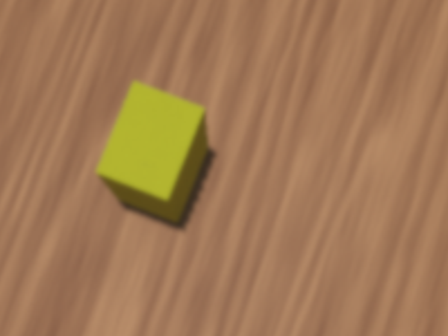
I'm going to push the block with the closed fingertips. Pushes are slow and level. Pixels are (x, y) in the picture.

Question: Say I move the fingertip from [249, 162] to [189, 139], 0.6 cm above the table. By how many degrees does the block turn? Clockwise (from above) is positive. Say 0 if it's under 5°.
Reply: -44
